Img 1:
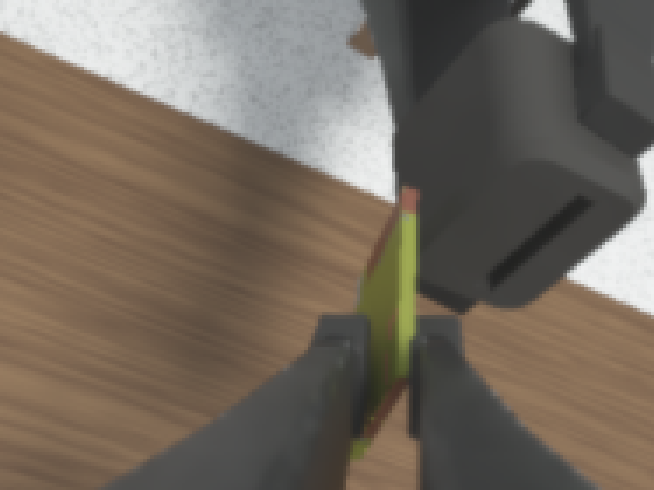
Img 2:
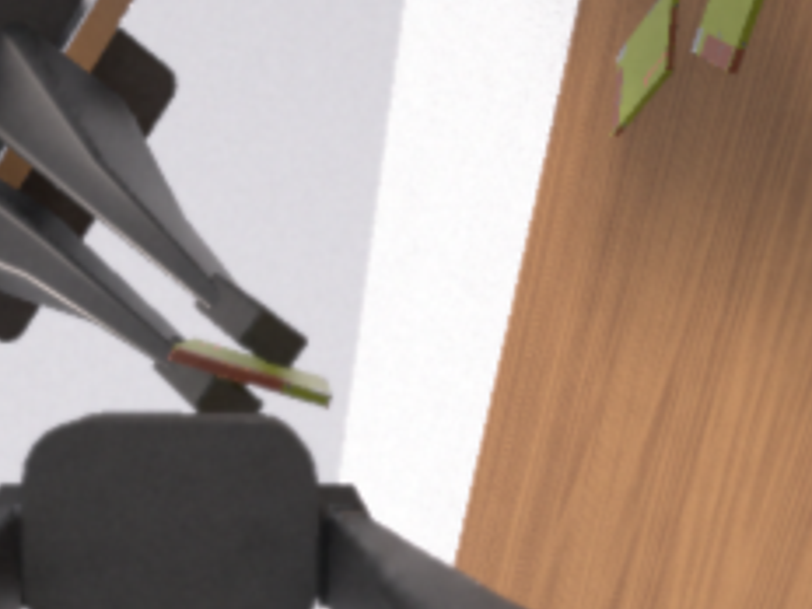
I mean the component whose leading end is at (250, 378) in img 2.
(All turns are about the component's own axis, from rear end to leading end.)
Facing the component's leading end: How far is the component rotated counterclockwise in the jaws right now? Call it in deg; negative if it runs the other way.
18
